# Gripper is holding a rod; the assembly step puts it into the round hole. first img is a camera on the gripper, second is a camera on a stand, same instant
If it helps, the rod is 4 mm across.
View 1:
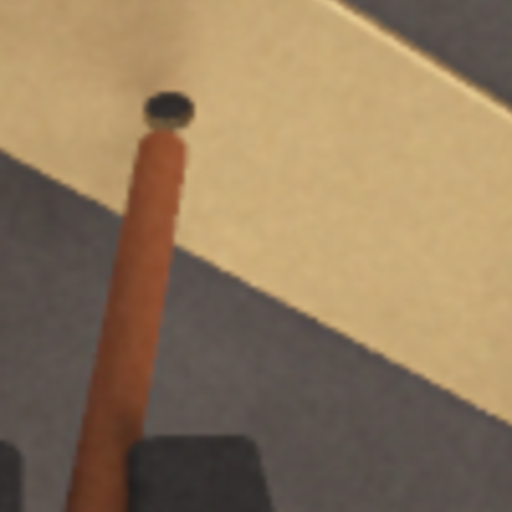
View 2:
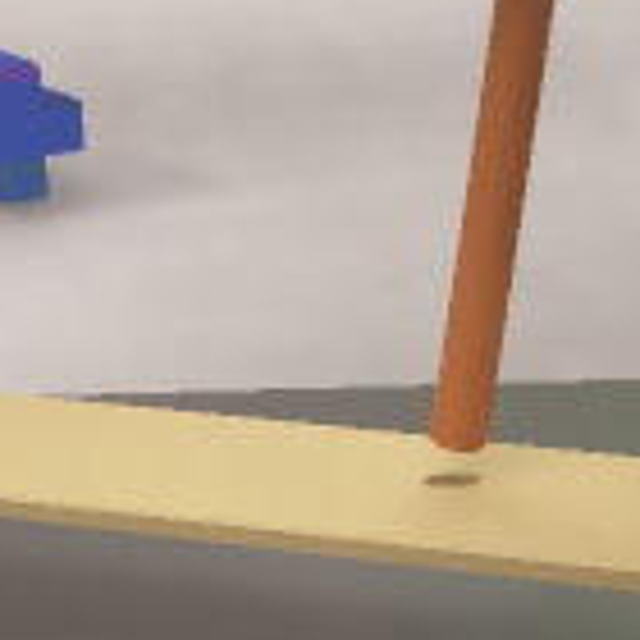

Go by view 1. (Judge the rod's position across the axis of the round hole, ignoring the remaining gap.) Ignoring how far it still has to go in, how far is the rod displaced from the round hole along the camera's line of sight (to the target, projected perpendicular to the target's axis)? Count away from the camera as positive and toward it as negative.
+2 mm
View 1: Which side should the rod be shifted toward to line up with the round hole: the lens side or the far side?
the lens side
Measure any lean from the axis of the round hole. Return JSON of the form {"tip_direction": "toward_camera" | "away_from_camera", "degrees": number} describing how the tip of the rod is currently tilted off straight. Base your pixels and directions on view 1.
{"tip_direction": "away_from_camera", "degrees": 8}
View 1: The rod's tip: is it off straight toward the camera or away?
Away, by 8°.
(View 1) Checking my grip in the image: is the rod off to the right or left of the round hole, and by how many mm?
Left, 1 mm
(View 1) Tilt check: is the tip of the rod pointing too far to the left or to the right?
right
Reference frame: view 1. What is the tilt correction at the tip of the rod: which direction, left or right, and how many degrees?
Left, 10°
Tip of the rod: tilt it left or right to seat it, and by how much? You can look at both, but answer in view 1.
Left by 10°
